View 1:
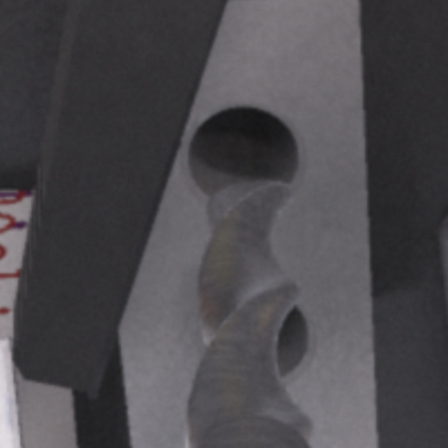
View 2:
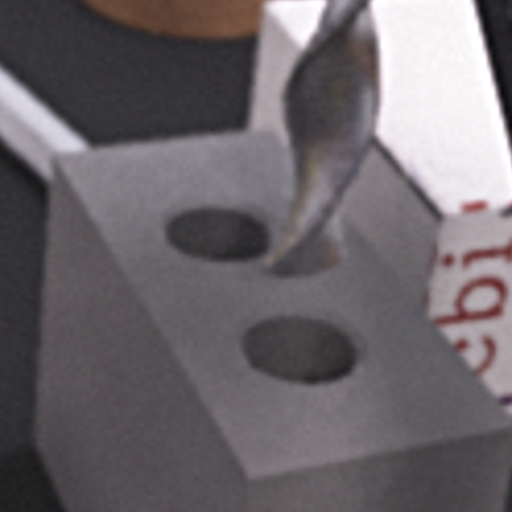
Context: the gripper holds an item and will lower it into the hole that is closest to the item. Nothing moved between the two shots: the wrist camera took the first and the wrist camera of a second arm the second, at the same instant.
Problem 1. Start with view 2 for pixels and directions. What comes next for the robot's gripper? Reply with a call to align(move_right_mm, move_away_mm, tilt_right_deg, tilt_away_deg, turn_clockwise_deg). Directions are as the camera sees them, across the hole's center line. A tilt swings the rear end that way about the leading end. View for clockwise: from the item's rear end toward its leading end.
align(0.7, 0.2, -2, 4, 0)

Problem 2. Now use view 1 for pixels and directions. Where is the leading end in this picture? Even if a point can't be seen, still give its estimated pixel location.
(250, 200)

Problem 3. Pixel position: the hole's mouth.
(243, 161)

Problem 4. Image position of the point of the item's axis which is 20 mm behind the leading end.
(250, 302)

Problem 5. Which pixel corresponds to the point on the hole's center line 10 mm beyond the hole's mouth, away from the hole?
(242, 210)

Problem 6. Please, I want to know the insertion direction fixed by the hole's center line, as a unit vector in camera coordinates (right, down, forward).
[0.00, -0.36, 0.93]

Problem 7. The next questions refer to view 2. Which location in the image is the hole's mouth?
(300, 342)

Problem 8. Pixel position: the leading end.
(303, 262)

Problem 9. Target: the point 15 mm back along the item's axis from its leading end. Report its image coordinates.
(330, 108)

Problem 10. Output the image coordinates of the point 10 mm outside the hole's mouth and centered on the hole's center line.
(314, 241)

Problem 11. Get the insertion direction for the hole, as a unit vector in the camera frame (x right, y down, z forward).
[-0.11, 0.90, 0.43]

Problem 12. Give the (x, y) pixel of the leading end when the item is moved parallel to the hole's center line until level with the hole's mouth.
(292, 343)

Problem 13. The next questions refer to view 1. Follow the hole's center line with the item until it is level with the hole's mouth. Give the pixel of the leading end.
(251, 162)
